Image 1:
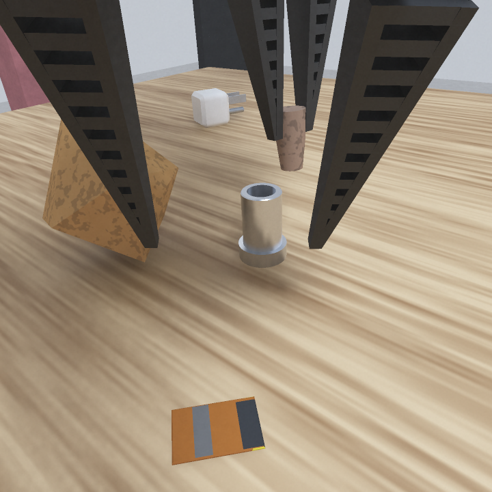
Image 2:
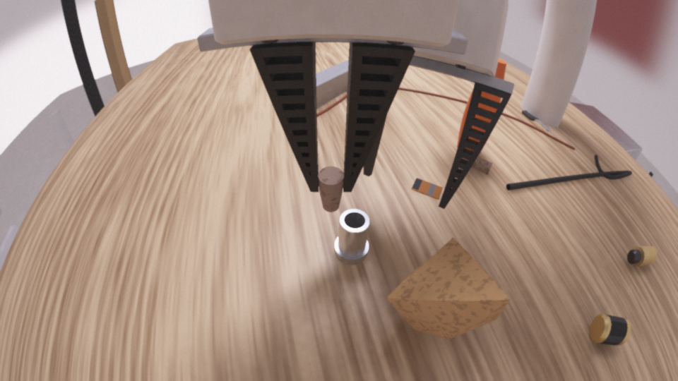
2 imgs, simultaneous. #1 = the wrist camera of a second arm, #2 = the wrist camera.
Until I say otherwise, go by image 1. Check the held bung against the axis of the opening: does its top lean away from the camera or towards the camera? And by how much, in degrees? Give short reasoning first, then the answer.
Bottom at [291, 167]
20 mm back along its center line: [289, 117]
If it were straight, that would be at [292, 118]
The difference has a component of 1.0 px away from the camera
At about 0.71 px/mm, that's 1.0 / 0.71 = 1.4 mm
Its top leans asin(1.4 / 20) = 4° that way, so its bottom points towards the camera
Answer: 4° away
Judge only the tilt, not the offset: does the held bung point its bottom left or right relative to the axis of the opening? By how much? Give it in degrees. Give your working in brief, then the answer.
Bottom at [291, 167]
20 mm back along its center line: [289, 117]
If it were straight, that would be at [292, 118]
The difference has a component of 2.7 px left
At about 2.63 px/mm, that's 2.7 / 2.63 = 1.0 mm
Its top leans asin(1.0 / 20) = 3° that way, so its bottom points right
Answer: 3° right
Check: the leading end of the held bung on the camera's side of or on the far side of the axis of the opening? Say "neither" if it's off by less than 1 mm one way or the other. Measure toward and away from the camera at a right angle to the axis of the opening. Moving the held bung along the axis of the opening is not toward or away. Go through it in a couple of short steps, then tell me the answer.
Image 1: bottom at [291, 167], opening at [261, 190]
Image 2: bottom at [330, 205], opening at [354, 220]
Let g be the gap along the axis, d the offset away from image 1's camera, and s the offset to the right in image 1
s ≈ 12.4 mm
In image 1 it looks 8.9 mm out along the axis: 0.91 g + 0.41 d - 0.02 s = 8.9
In image 2 it looks 6.3 mm out along the axis: 0.64 g - 0.64 d + 0.42 s = 6.3
Solving: g = 7.5 mm, d = 5.8 mm
Answer: far side
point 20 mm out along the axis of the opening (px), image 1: [260, 142]
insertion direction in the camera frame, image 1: [0.04, 0.85, 0.53]
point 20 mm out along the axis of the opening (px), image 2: [357, 194]
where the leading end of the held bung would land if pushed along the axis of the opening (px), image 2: [330, 214]
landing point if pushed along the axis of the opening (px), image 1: [291, 184]
